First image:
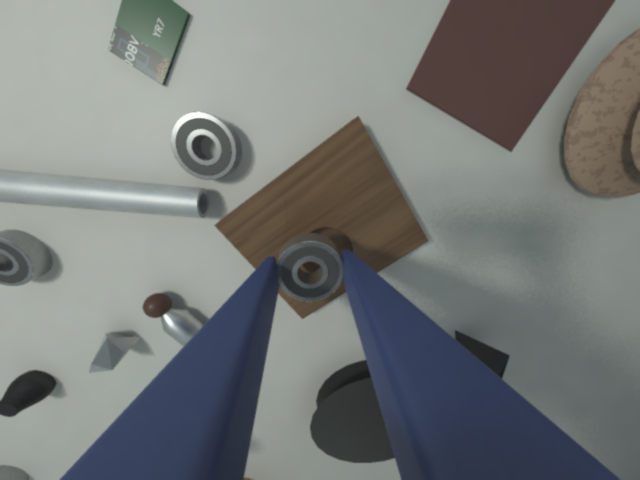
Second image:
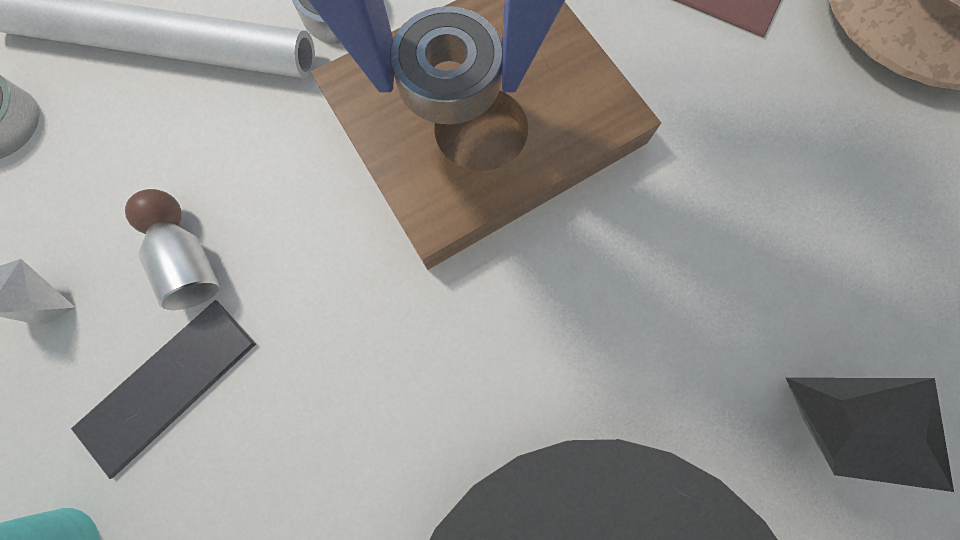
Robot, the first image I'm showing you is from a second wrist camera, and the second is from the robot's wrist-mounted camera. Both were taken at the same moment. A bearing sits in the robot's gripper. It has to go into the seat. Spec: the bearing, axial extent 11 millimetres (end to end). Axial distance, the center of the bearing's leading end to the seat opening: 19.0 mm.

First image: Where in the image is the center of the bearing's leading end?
(309, 262)
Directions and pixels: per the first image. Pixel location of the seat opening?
(326, 252)
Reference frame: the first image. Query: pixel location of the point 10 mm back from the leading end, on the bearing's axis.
(310, 272)
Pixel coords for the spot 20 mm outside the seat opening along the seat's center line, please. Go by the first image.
(329, 269)
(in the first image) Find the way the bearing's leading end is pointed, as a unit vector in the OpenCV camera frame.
[-0.06, -0.36, 0.93]
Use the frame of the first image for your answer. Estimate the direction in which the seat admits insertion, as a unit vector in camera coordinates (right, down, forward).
[-0.06, -0.36, 0.93]
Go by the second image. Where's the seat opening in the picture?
(481, 127)
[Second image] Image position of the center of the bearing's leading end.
(449, 78)
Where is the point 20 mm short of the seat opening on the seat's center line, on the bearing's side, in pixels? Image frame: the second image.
(481, 89)
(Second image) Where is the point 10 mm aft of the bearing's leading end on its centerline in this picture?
(446, 53)
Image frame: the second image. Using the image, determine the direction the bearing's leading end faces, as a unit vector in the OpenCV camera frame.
[0.00, 0.26, 0.97]
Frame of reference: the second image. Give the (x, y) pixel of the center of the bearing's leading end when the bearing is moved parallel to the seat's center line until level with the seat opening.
(453, 115)
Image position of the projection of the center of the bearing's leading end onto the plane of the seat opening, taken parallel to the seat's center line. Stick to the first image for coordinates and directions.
(309, 246)
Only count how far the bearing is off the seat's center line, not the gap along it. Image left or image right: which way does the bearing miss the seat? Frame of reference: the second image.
Image left
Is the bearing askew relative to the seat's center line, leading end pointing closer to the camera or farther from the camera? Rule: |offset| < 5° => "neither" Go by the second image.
neither
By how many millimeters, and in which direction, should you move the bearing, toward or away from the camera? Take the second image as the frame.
5.1 mm toward the camera
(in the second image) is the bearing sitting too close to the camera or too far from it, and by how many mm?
too far from the camera, 5.1 mm
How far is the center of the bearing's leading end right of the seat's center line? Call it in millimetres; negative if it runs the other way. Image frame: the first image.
-9.2
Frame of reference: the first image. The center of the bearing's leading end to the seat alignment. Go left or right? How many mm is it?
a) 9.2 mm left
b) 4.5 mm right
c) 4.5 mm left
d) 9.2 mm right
d
